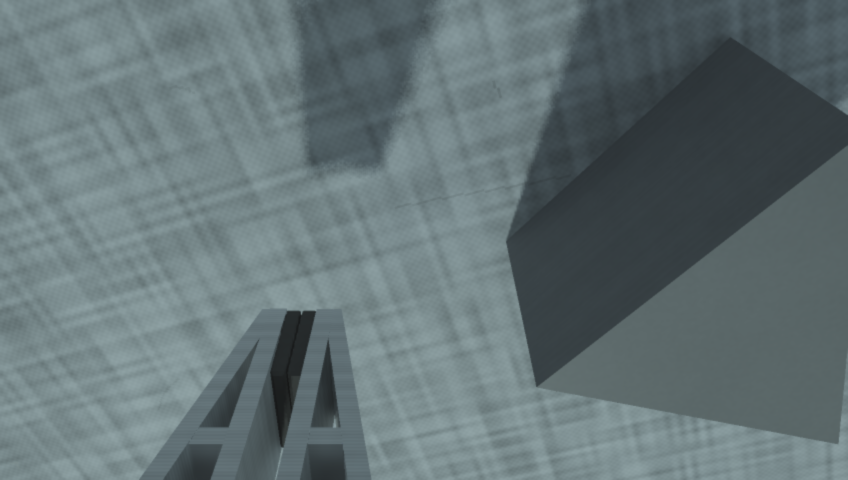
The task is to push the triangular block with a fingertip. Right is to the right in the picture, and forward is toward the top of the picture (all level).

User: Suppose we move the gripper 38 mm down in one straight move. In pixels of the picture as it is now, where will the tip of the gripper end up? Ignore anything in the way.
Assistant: (332, 227)

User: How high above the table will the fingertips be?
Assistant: -16 mm

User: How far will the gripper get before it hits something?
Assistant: About 22 mm
